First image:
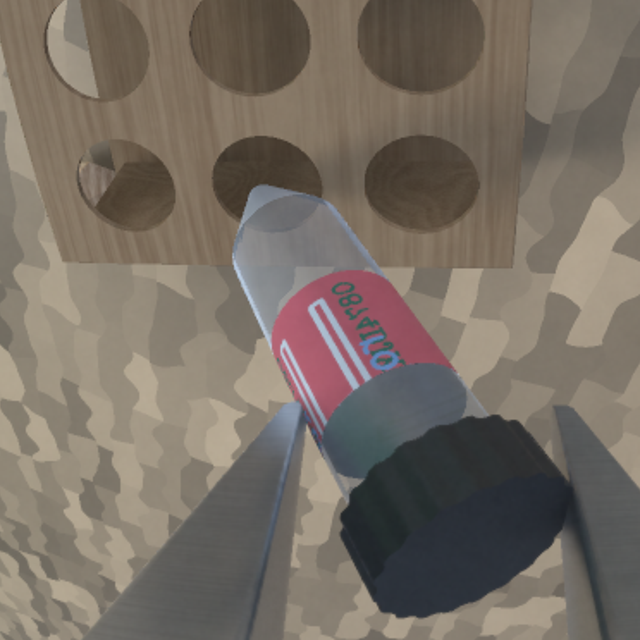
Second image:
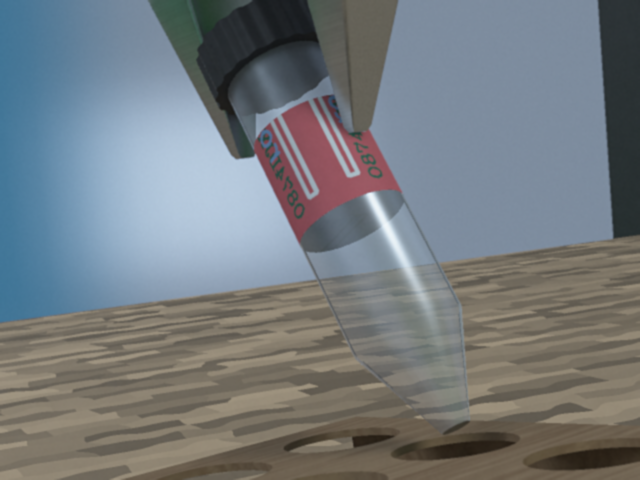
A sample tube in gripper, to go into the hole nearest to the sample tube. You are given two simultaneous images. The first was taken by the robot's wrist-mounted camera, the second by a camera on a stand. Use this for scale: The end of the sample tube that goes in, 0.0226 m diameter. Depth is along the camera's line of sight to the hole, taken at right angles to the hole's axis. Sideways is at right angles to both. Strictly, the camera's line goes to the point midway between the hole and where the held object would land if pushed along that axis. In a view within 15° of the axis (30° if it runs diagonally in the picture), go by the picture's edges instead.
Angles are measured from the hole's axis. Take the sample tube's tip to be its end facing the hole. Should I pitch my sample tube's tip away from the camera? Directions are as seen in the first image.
No.

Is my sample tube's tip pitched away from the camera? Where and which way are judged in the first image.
Yes.

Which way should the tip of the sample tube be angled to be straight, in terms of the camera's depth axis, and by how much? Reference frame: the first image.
Toward the camera, 12°

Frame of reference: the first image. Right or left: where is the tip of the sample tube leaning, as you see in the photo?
left

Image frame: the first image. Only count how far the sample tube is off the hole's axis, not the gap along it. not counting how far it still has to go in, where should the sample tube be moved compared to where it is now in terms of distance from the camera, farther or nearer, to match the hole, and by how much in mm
nearer, 0.7 mm
